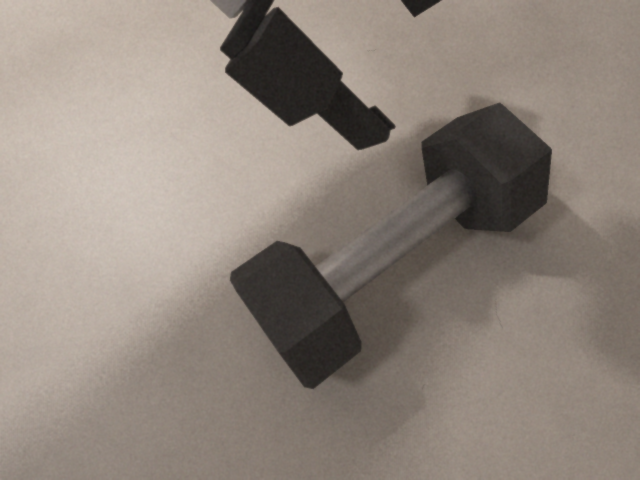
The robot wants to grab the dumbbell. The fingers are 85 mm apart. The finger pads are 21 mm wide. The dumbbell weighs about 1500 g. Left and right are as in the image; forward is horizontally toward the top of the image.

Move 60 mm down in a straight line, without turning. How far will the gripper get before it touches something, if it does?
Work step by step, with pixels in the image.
Path of the gripper's tip: (406, 66) to (387, 136)
Height above the table: 80 mm to 21 mm
Nothing is in the way.
Answer: All the way
